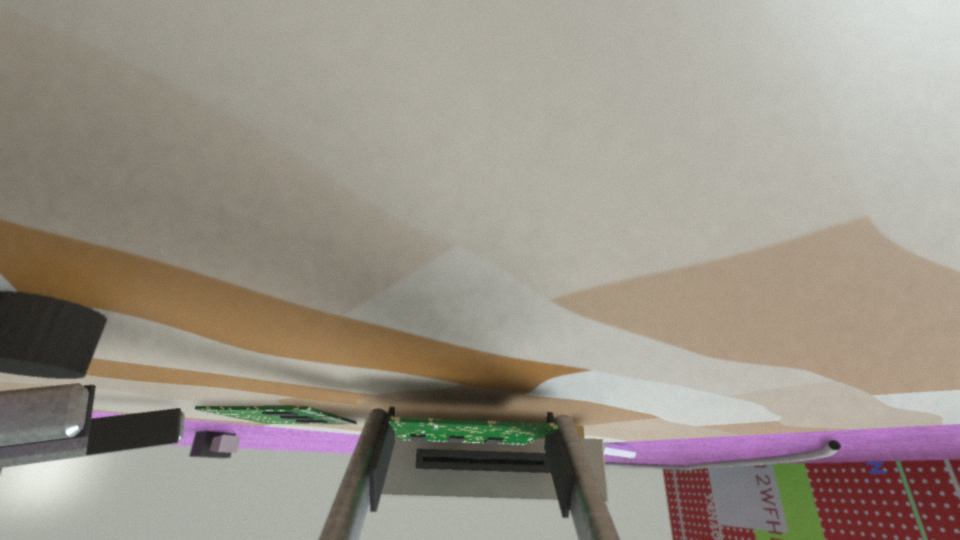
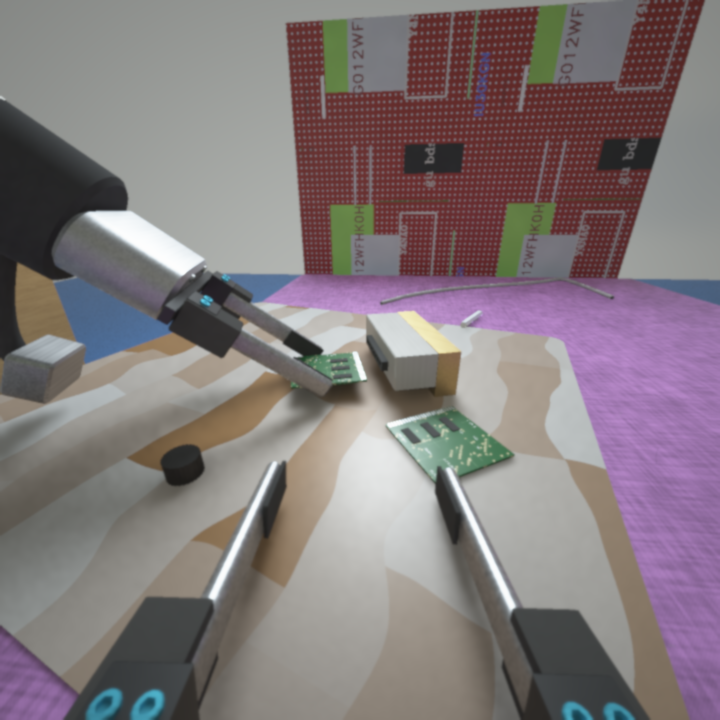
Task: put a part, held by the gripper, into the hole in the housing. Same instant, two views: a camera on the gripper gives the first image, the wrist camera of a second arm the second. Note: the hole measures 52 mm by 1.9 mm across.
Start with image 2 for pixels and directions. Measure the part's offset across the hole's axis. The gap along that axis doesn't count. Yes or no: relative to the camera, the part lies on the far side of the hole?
No

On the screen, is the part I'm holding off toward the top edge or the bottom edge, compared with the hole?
bottom

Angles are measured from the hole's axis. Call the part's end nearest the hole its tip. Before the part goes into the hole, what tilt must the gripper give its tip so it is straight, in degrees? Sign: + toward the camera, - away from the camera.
-2°
